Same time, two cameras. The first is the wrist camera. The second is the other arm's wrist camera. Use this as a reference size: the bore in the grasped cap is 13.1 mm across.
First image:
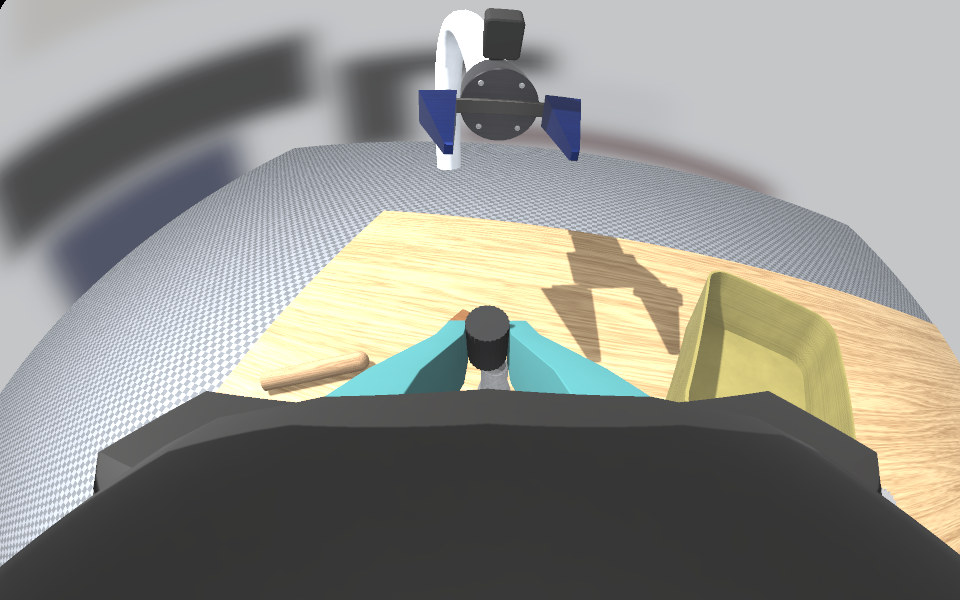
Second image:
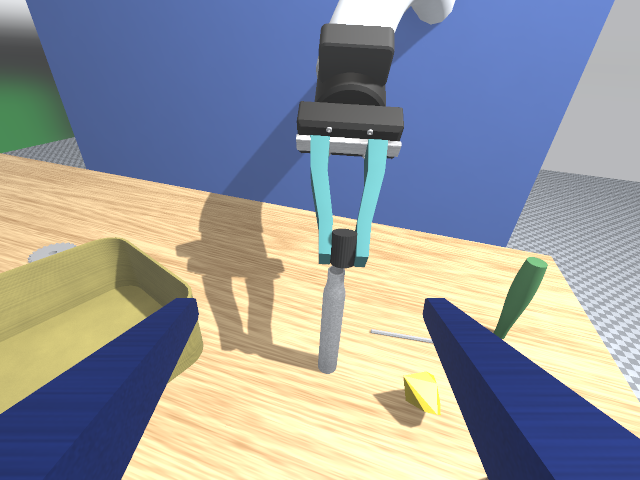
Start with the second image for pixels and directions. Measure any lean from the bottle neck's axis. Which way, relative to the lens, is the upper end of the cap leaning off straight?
Away from the lens

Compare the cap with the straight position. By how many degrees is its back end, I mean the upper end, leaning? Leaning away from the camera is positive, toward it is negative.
+11.2°
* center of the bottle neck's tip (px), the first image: (494, 364)
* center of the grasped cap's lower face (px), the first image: (487, 353)
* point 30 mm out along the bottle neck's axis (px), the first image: (495, 315)
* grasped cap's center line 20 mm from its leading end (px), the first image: (487, 327)
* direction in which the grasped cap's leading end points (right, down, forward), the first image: [0.00, 0.61, 0.79]
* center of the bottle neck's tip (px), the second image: (336, 270)
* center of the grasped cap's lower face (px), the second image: (341, 263)
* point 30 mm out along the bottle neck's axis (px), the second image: (340, 235)
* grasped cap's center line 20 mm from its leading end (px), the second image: (344, 237)
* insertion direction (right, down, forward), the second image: [-0.05, 0.85, 0.52]
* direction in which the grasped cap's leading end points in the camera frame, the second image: [-0.06, 0.94, 0.35]
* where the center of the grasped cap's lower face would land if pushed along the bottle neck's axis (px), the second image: (341, 270)
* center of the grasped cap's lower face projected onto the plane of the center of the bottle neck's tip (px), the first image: (487, 364)
